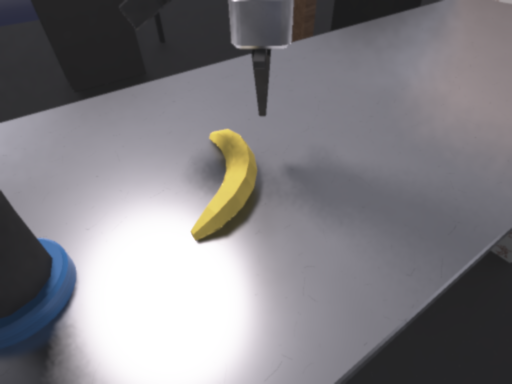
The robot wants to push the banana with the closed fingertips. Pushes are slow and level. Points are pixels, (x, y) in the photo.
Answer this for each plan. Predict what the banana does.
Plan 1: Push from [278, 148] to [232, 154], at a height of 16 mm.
It slides, and turns counterclockwise by about 20° (seen from above).
